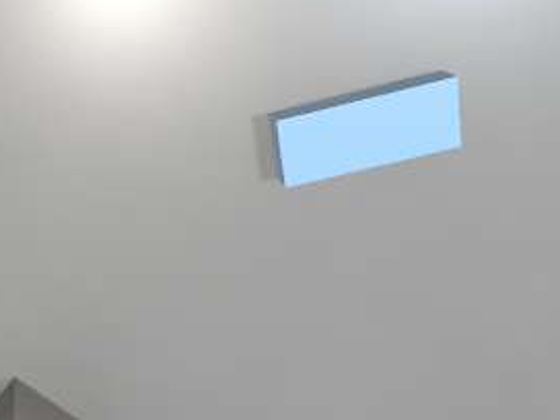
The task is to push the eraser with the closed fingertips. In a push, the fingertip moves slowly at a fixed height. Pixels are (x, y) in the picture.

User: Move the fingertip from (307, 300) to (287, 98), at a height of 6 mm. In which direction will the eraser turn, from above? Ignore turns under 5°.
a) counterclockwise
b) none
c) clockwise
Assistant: c

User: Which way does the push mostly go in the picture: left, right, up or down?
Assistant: up
